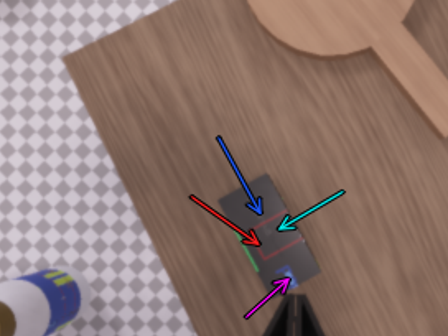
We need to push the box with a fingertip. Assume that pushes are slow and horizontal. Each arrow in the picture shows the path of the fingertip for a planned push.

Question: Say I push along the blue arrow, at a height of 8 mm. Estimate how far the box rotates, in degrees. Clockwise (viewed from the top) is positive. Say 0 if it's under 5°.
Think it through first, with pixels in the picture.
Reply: The push goes from (218, 137) to (260, 213).
In the picture, it goes mostly down.
The center of mass is at (270, 234).
The push's line passes through the center of mass.
Pushing down, through the center of mass, slides it with almost no turn.
Answer: 0
